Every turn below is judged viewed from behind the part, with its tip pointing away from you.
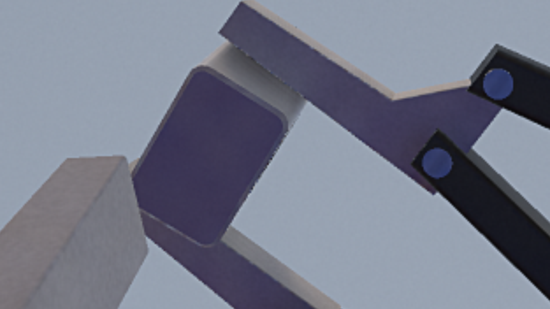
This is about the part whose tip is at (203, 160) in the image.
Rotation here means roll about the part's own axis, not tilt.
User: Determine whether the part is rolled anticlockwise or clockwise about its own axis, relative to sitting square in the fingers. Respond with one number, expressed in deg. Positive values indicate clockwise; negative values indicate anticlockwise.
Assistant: 4.6
